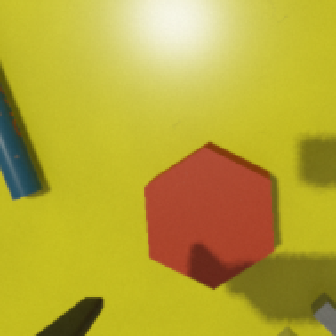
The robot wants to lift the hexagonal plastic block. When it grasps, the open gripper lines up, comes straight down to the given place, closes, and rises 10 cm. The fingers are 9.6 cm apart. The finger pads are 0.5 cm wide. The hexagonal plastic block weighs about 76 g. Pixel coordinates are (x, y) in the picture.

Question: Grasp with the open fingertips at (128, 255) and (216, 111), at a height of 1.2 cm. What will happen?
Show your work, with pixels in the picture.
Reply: Way in: clear.
The fingers overlap it by 0.8 cm from their tips.
They meet a corner or a slope.
That's too steep for friction to hold.
Answer: It slips out as the fingers close.
